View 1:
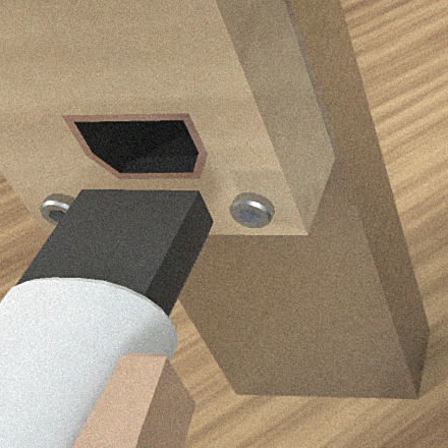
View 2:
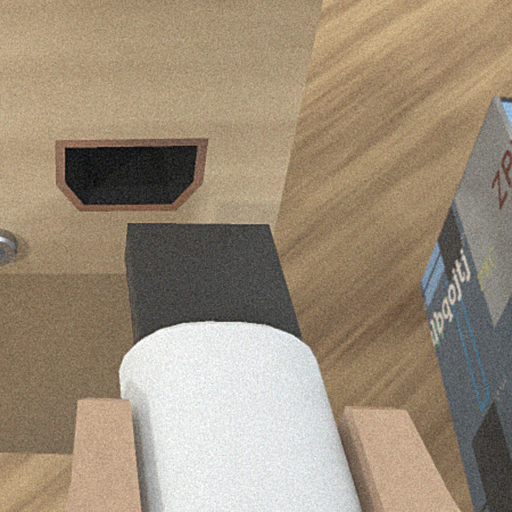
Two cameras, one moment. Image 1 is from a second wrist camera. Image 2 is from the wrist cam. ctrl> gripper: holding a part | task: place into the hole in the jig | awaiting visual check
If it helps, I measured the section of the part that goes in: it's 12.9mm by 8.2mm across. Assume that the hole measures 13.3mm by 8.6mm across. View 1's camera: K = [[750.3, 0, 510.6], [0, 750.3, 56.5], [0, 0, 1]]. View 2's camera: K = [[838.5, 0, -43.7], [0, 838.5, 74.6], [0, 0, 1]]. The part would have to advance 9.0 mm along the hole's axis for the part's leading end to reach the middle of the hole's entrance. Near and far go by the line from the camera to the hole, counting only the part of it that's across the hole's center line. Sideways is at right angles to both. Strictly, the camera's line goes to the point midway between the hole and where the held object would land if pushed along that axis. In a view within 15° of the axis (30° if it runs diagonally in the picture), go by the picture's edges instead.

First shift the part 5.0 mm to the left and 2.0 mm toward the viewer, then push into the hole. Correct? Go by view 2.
Yes. It's already straight, so go ahead.
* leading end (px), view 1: [154, 214]
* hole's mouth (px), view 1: [142, 147]
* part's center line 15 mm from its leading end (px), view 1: [82, 340]
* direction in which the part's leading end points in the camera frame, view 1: [0.07, -0.61, 0.79]
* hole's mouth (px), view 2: [129, 176]
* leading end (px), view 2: [192, 250]
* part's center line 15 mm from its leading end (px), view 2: [219, 391]
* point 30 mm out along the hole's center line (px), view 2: [163, 453]
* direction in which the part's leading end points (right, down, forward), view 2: [0.07, -0.61, 0.79]
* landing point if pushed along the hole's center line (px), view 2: [179, 183]
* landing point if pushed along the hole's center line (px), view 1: [189, 154]
